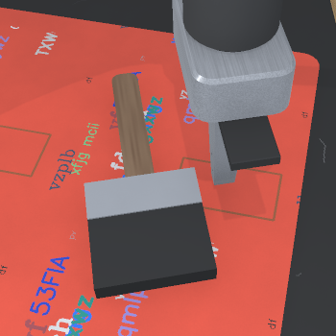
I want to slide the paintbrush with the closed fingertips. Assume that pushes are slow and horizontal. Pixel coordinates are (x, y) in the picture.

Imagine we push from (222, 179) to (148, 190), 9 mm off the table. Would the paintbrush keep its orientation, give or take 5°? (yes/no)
yes
